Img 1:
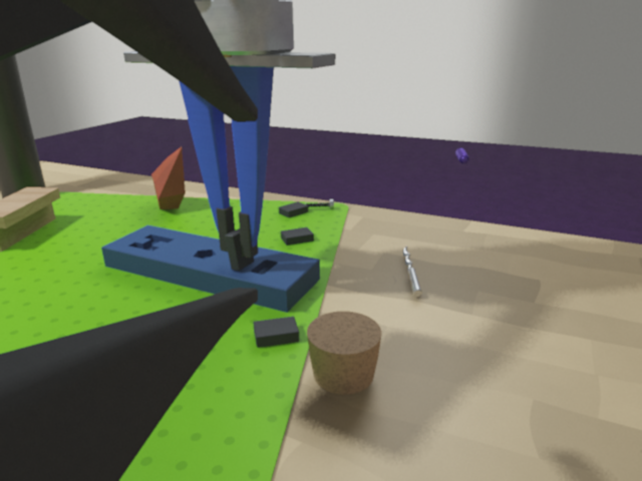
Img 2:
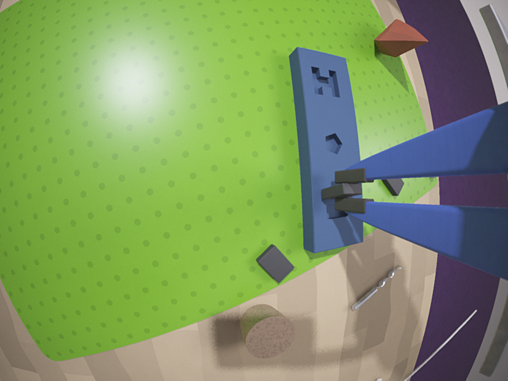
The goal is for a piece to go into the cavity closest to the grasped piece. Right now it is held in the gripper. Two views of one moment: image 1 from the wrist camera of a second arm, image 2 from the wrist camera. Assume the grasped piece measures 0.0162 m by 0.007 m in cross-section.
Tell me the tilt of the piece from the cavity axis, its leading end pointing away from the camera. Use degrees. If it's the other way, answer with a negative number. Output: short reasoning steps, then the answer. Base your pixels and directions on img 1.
If it were straight, the piece would be seen about 64° from end-on
It's seen about 71° from end-on
Its tail end leans 71 - 64 = 7° away from the camera, so its leading end points towards the camera
So: -7

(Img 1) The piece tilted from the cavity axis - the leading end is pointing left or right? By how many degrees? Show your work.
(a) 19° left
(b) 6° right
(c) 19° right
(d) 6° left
Leading end at (243, 266)
20 mm back along its center line: (237, 236)
If it were straight, that would be at (240, 237)
The difference has a component of 3.3 px left
At about 1.61 px/mm, that's 3.3 / 1.61 = 2.0 mm
Its tail end leans asin(2.0 / 20) = 6° that way, so its leading end points right
So: b

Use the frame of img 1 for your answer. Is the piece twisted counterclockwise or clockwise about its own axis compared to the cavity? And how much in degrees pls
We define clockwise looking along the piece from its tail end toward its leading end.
4° clockwise

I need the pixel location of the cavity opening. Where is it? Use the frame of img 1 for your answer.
(264, 266)

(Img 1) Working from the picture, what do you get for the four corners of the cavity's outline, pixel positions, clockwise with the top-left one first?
(249, 271), (265, 259), (279, 262), (263, 274)

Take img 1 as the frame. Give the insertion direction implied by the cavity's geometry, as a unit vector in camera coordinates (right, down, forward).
[0.01, 0.91, 0.40]

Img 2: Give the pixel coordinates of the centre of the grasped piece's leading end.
(330, 194)

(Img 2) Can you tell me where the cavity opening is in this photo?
(337, 210)

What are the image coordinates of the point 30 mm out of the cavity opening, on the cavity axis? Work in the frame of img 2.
(366, 214)

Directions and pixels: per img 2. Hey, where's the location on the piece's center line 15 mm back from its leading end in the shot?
(344, 190)

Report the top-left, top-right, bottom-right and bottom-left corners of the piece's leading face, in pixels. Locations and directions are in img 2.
(321, 190), (338, 190), (339, 198), (322, 198)

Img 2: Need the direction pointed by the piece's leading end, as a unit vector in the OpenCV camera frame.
[-0.33, 0.16, 0.93]

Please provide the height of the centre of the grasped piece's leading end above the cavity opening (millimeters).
0.9

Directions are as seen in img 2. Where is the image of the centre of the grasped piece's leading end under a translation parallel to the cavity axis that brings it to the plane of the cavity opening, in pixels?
(330, 194)

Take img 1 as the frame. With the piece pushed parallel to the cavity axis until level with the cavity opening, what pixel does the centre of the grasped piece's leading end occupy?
(243, 267)

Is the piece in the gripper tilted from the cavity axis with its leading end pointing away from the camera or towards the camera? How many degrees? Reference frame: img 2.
2° towards

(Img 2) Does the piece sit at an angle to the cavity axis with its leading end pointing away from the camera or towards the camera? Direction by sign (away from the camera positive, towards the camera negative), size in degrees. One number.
-2
